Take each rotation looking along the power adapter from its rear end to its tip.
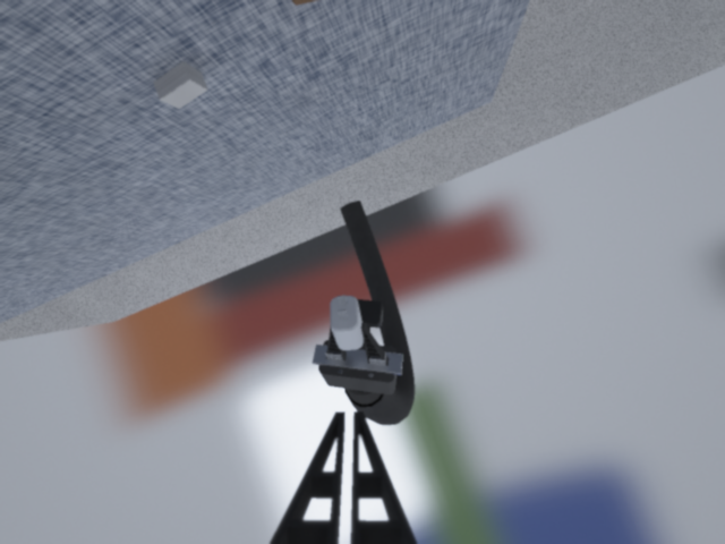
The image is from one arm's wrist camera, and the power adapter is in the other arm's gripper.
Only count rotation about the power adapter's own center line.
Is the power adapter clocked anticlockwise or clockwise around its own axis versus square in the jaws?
clockwise
